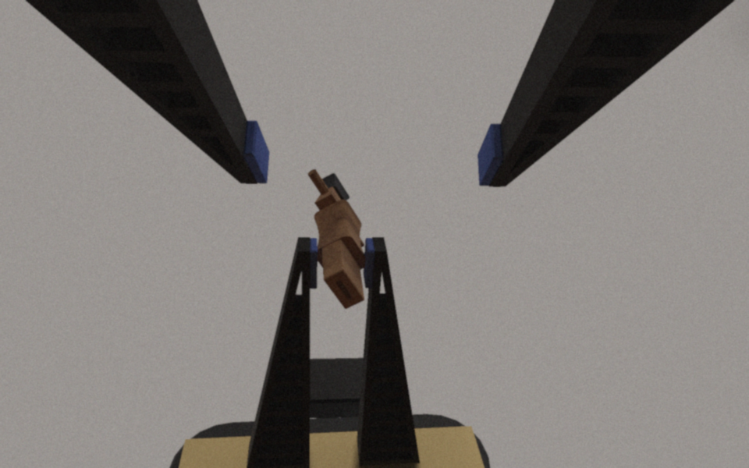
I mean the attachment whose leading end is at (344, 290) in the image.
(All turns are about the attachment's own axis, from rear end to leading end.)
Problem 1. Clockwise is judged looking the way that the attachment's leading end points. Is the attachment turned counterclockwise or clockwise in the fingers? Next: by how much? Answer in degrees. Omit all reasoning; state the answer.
clockwise, 31°

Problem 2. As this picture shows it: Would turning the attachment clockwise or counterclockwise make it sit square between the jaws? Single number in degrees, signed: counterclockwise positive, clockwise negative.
-31
